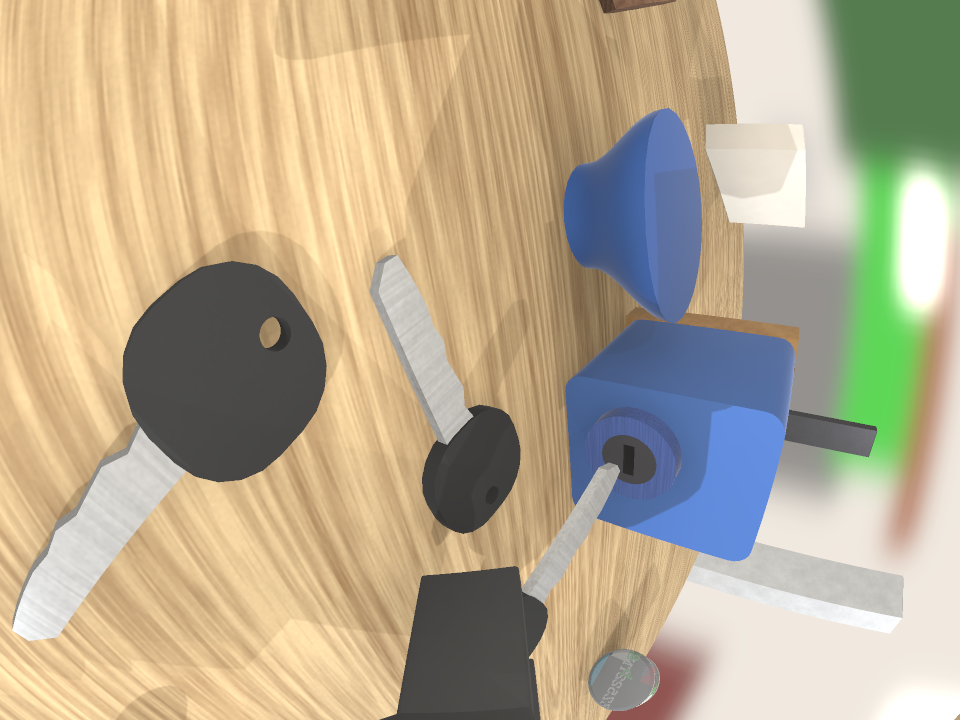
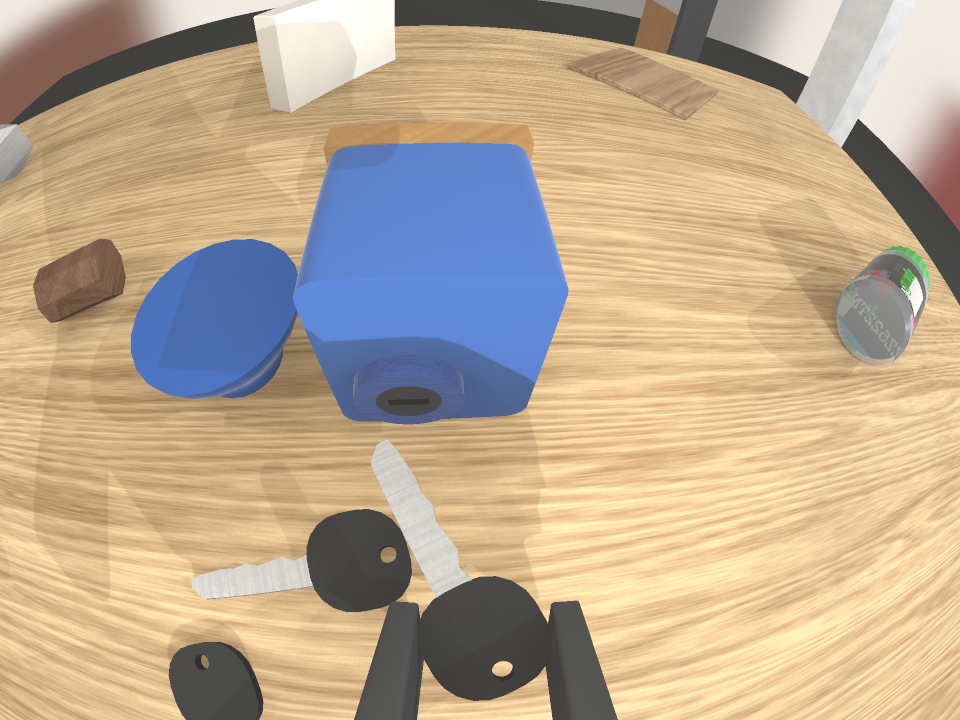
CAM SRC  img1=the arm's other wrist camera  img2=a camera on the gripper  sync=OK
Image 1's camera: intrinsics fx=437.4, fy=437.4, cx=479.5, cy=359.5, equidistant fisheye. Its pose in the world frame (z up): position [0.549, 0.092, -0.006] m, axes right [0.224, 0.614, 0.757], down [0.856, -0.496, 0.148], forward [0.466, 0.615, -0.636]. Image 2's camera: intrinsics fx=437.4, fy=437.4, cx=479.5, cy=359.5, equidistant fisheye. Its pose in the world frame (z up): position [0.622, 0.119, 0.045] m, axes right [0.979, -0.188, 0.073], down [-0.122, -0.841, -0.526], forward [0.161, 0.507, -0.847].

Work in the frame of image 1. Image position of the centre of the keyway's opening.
(628, 460)
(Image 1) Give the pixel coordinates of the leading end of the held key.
(614, 466)
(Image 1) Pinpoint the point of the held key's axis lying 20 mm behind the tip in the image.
(565, 548)
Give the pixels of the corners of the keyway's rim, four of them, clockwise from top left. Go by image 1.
(623, 444), (634, 446), (633, 475), (622, 472)
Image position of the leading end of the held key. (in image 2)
(383, 442)
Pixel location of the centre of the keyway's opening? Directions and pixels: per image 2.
(408, 402)
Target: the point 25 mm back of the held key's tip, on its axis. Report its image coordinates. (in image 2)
(439, 557)
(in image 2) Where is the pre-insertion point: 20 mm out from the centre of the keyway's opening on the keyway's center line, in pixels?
(411, 495)
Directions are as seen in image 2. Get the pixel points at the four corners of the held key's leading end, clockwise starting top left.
(377, 444), (387, 439), (389, 441), (379, 446)
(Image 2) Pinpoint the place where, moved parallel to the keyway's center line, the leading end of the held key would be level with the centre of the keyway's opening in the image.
(383, 401)
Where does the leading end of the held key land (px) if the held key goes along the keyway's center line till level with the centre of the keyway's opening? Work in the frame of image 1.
(631, 442)
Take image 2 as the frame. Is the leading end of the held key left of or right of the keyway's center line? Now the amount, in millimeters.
5 mm left
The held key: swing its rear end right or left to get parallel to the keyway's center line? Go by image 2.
Left
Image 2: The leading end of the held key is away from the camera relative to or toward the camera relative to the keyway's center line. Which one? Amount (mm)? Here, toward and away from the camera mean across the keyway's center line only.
0 mm
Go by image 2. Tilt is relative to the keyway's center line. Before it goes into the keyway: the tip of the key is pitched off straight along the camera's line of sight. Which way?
Toward the lens
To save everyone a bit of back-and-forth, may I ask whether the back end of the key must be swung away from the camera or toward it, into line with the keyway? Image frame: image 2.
Toward
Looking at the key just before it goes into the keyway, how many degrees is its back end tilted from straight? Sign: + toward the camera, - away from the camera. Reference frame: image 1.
-23°
